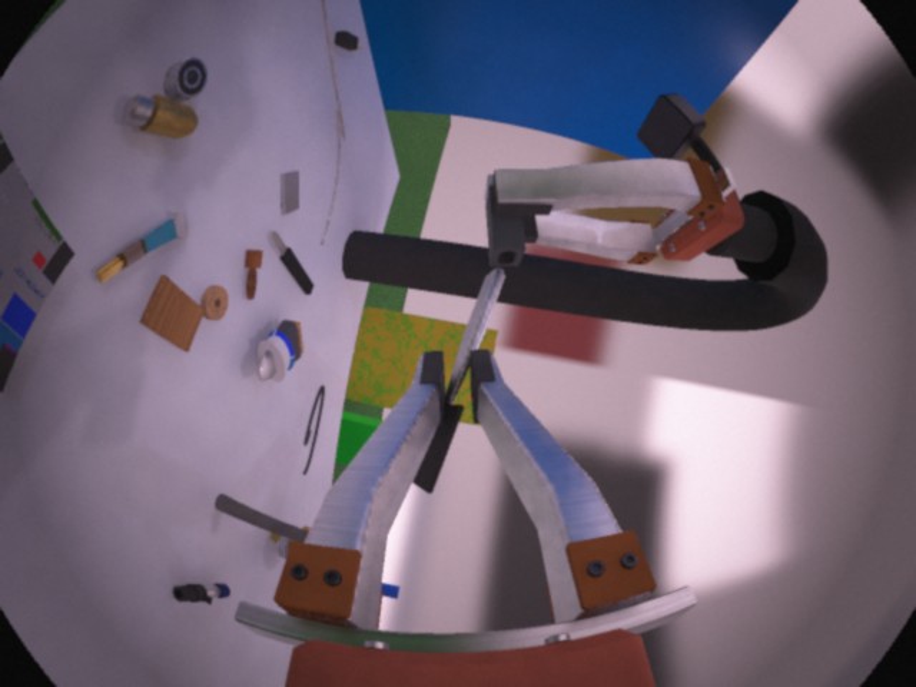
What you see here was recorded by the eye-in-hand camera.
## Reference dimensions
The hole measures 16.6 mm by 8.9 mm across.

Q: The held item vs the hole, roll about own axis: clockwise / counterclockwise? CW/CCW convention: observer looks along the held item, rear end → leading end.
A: clockwise
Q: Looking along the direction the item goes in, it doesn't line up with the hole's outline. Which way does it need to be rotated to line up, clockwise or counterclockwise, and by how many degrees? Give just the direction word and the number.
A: counterclockwise 27
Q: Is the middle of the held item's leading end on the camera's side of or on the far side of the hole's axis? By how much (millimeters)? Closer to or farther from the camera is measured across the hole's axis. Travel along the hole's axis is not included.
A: 15.6 mm to the far side
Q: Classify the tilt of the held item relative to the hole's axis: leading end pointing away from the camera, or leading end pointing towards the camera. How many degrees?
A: 16° away
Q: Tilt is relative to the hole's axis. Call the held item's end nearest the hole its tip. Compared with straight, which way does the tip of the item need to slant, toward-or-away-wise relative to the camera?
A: Toward the camera
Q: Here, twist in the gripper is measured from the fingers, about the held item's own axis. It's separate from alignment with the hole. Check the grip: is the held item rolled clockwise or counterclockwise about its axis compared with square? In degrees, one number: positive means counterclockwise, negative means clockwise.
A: -29
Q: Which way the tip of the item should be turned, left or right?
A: It should be turned to the left.
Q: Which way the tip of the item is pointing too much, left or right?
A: It points too much to the right.
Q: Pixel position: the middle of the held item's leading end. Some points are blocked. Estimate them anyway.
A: [497, 271]
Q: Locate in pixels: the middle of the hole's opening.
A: [506, 258]
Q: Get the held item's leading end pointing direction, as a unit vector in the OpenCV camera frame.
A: [0.34, -0.88, 0.33]
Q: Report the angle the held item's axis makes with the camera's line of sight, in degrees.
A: 57
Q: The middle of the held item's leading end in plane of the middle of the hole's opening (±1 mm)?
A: yes
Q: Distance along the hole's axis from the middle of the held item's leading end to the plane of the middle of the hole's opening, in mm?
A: 1.0 mm
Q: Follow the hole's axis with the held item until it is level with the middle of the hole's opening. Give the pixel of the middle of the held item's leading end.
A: [497, 269]
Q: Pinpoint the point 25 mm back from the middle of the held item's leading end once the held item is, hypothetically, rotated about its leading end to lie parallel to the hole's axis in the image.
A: [500, 315]
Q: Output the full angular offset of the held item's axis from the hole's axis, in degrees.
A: 25
